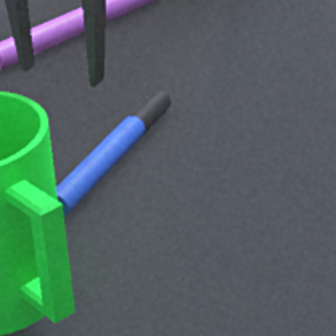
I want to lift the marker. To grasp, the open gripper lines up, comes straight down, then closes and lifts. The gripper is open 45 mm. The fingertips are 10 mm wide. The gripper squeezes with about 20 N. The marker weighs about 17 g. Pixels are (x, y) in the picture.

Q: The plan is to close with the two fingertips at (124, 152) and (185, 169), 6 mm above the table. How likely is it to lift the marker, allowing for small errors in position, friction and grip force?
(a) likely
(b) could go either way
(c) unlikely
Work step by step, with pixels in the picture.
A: Way in: a finger hits the marker at (117, 144).
Answer: c
